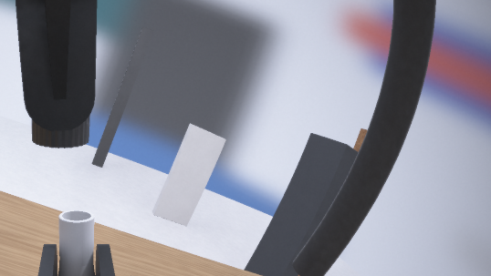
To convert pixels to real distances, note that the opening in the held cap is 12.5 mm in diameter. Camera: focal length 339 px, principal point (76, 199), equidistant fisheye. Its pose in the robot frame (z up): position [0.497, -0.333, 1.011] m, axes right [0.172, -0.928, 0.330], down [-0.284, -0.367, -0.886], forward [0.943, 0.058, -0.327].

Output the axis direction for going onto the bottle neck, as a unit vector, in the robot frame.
[0.00, -0.33, -0.94]

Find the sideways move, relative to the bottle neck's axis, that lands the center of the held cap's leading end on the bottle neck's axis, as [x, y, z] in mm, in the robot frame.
[-1.7, -4.7, 1.7]

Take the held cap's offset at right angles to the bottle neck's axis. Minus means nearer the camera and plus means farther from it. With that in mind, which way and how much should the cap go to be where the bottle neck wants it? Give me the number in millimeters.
-2.6 mm

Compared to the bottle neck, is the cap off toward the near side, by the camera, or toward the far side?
Toward the far side, 2.6 mm.

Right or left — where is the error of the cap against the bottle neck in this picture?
Left

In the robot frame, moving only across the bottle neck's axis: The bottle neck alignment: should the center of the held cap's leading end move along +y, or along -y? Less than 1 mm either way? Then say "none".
-y

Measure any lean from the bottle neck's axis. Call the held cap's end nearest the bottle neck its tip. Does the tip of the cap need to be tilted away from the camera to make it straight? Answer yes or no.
no

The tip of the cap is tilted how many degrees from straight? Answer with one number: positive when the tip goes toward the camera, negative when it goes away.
-8.8°

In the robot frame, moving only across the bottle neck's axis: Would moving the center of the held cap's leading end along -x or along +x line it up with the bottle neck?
-x

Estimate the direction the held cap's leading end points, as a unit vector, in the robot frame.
[0.15, -0.28, -0.95]

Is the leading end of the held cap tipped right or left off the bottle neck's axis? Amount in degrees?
left, 1.5°
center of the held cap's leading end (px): (60, 140)
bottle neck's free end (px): (76, 215)
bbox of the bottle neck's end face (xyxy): [58, 210, 94, 221]
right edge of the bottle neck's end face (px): (94, 215)
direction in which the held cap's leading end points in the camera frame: [-0.03, 0.90, 0.43]
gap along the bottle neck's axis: 22.1 mm
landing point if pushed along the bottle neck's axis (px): (61, 212)
